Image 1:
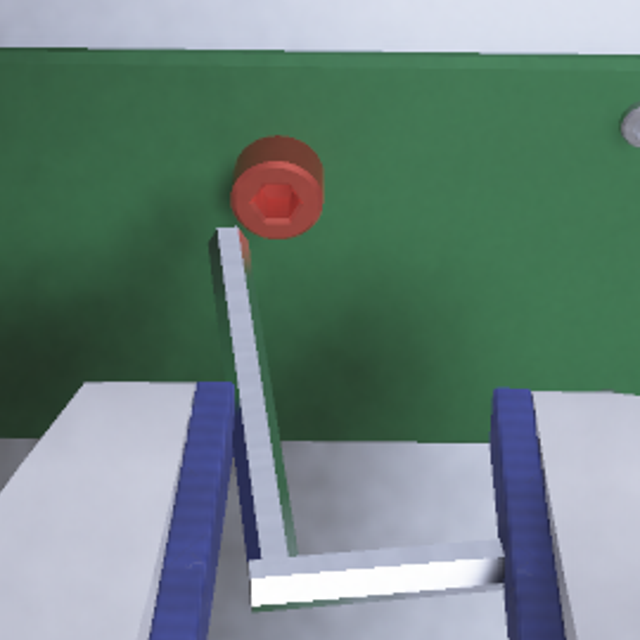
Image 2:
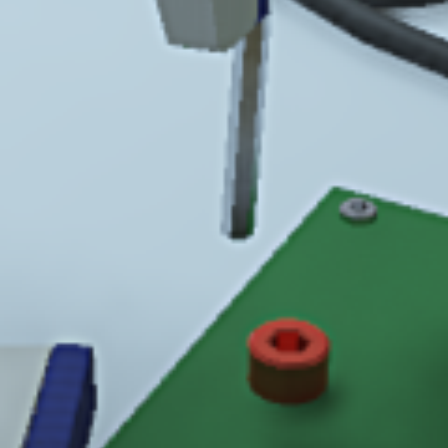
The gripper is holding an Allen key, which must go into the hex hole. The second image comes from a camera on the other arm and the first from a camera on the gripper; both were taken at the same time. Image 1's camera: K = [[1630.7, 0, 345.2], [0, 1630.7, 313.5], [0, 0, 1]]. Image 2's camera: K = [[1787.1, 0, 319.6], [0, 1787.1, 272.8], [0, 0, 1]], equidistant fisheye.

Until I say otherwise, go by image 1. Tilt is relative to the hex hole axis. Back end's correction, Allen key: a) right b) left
b
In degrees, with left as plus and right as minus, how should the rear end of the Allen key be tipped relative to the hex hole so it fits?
+7.7°
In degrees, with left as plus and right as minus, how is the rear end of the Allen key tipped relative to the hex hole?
-7.7°
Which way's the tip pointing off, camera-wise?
Away from the camera.
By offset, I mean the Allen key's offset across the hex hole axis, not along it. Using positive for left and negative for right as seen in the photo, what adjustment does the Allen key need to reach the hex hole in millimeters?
-3.6 mm
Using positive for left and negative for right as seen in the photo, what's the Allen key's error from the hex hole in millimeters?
+3.6 mm
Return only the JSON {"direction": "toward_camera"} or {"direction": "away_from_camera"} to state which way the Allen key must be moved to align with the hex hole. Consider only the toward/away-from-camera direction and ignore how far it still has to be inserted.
{"direction": "away_from_camera"}
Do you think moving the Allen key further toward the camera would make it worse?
Yes
